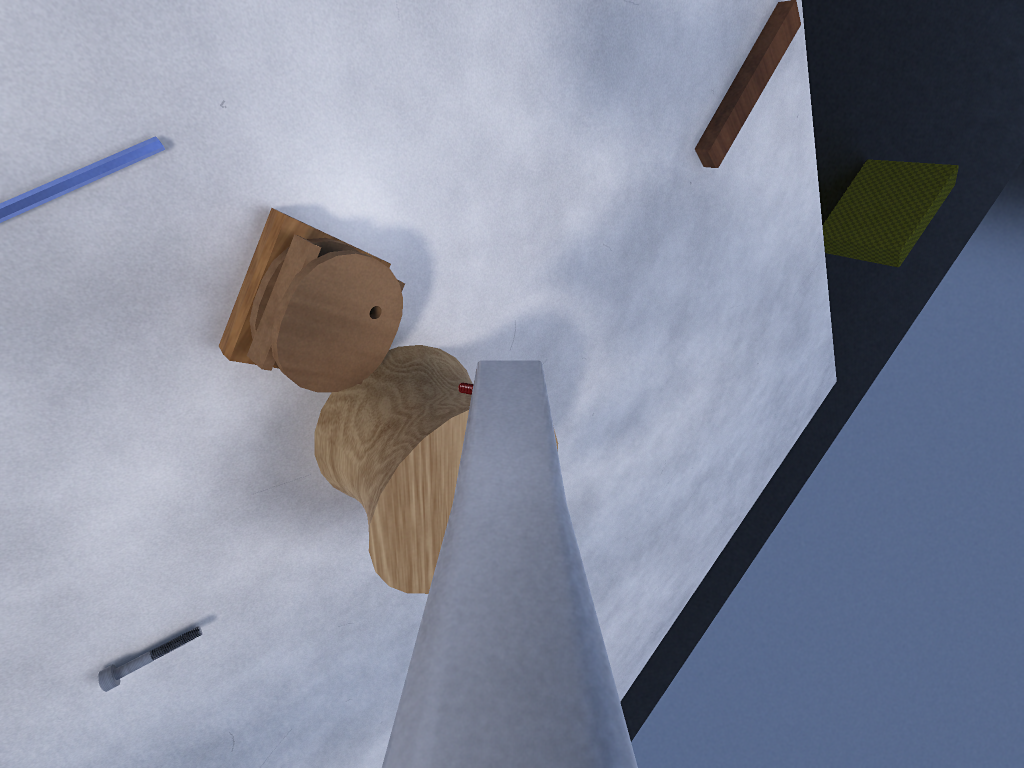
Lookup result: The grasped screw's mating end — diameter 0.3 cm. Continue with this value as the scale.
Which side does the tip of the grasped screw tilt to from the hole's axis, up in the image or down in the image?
Down
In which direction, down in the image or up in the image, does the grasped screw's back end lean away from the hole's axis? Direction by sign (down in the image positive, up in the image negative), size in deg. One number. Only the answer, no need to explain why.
-15
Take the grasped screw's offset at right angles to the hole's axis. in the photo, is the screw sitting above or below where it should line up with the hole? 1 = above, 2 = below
2
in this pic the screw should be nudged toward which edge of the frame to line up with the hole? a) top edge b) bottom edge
a
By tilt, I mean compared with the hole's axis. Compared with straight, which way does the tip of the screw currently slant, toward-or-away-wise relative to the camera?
Away from the camera
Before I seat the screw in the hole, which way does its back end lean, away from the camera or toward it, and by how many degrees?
Toward the camera, by 14 degrees.
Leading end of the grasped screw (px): (462, 387)
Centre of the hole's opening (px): (375, 312)
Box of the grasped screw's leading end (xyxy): [457, 382, 466, 392]
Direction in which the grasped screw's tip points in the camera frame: [-0.73, -0.12, 0.67]
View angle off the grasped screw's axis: 42°
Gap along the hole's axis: 44 mm
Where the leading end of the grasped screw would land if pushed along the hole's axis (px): (369, 327)
